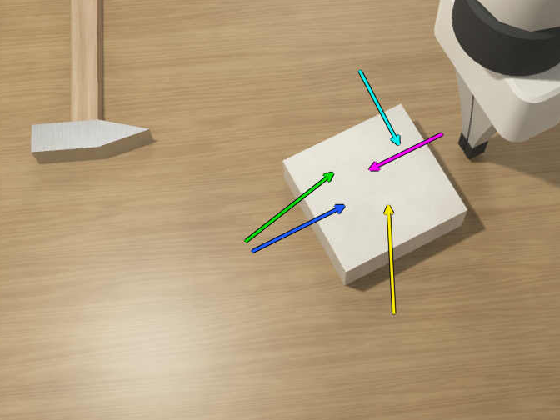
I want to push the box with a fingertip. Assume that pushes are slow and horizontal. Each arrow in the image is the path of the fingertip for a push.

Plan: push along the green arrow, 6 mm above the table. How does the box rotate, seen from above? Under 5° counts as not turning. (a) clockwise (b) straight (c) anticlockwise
a
